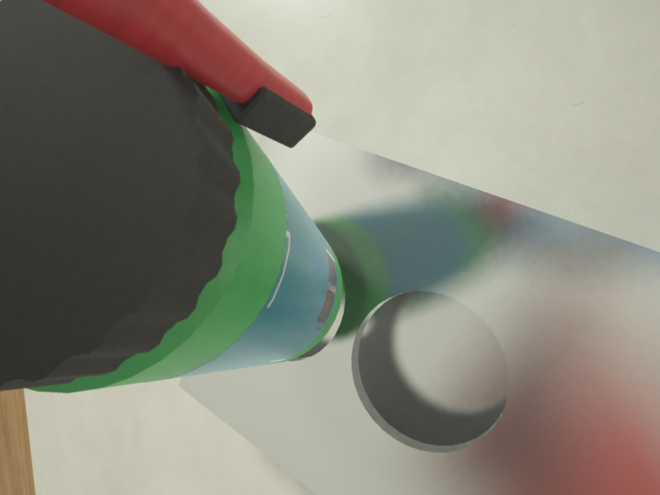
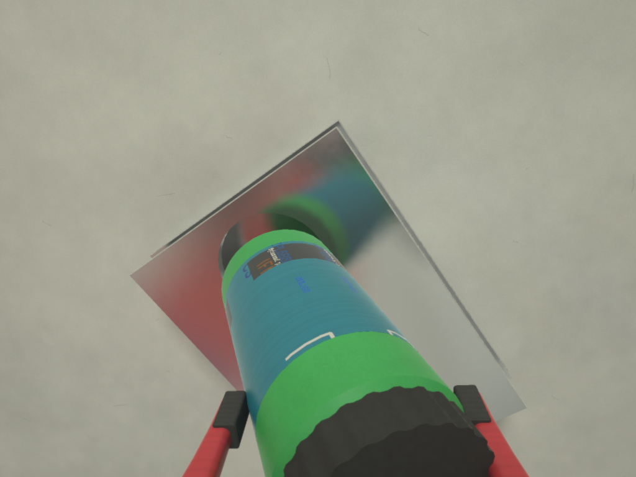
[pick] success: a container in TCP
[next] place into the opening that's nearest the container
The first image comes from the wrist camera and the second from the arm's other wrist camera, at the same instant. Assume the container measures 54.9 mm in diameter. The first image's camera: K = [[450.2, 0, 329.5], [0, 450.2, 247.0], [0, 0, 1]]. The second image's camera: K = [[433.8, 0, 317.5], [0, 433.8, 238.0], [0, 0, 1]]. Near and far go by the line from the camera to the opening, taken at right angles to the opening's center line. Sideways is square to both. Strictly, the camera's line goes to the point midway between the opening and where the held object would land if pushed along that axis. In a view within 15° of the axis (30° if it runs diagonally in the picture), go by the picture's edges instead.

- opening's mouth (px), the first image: (284, 292)
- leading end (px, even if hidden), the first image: (271, 288)
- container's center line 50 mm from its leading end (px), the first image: (219, 265)
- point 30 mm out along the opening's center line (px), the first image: (237, 299)
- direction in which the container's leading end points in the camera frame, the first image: [0.15, 0.21, 0.97]
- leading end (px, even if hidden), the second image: (280, 282)
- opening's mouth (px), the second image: (272, 265)
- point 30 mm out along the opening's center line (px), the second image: (260, 295)
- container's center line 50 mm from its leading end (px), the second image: (311, 343)
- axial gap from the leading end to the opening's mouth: 17.6 mm
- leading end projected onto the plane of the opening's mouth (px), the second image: (285, 266)
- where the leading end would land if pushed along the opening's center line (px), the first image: (296, 285)

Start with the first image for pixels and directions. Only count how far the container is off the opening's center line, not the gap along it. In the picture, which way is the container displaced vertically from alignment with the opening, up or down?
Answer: Up

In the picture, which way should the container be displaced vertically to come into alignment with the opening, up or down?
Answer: Down

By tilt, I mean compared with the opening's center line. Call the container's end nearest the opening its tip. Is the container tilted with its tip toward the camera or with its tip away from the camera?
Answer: It's tilted 21° with its tip away from the camera.

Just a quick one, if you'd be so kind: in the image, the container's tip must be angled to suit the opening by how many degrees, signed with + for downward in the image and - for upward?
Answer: -9°

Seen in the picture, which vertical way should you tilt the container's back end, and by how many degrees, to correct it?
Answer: Down, 9°

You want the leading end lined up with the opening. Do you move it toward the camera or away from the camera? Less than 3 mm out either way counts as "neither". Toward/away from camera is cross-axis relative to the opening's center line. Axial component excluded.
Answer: away

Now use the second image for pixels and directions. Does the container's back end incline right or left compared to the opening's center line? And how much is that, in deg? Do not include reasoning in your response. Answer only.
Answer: right, 21°

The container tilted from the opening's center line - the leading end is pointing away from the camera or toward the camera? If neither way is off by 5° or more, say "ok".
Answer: away
